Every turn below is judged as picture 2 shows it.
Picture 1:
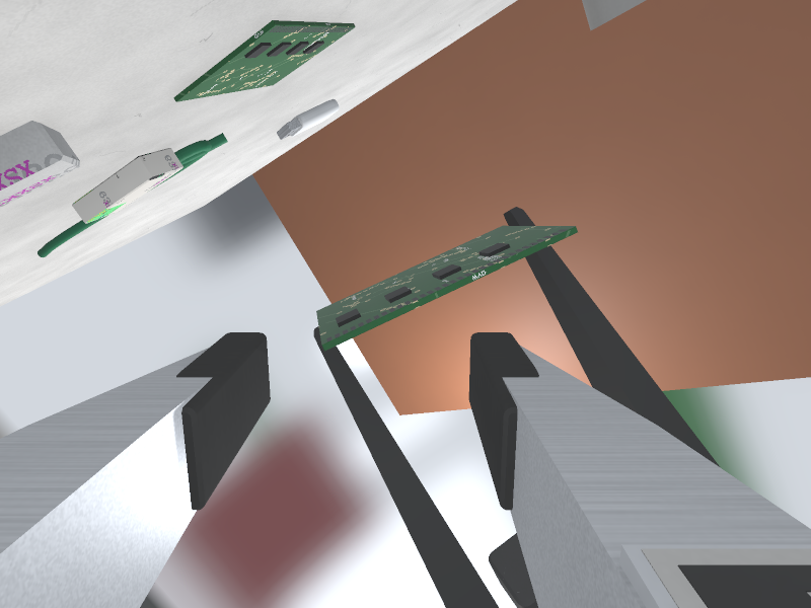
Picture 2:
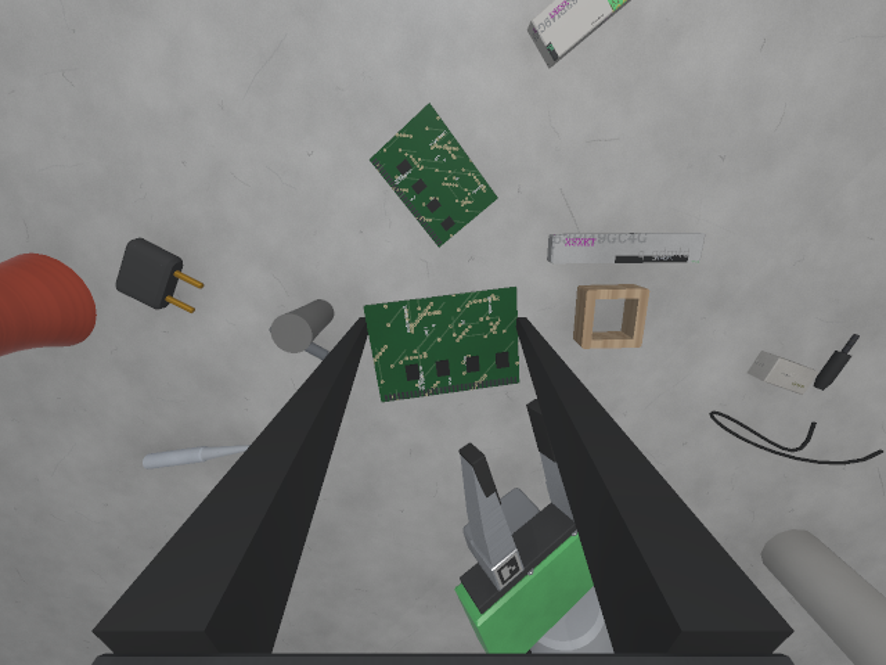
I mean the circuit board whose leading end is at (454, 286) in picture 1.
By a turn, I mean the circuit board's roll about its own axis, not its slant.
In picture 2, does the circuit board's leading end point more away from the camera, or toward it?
Away

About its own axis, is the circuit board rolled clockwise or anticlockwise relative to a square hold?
Anticlockwise

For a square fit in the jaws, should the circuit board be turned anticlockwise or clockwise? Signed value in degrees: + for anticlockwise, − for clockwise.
-6
